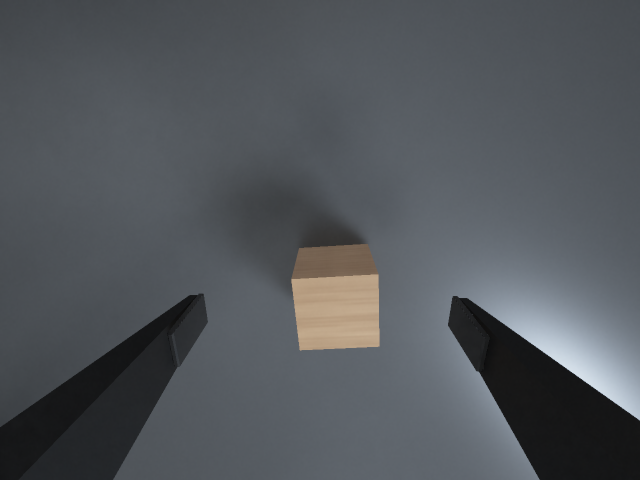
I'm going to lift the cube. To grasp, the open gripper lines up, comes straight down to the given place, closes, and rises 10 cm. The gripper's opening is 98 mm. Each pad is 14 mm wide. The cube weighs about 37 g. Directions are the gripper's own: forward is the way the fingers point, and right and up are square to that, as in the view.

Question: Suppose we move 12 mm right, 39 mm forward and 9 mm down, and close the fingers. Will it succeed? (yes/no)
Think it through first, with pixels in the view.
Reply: Open fingertips: (259, 282) and (442, 284)
Their height above the table: 18 mm
Way in: clear.
The fingers overlap it by 22 mm from their tips.
Width at the pads: 38 mm
Once gripped, the pads press on it head-on.
Weight: about 37 g
Center of mass: (336, 293), 5 mm horizontally from the middle of where it's gripped
The pads can hold that.
Answer: yes
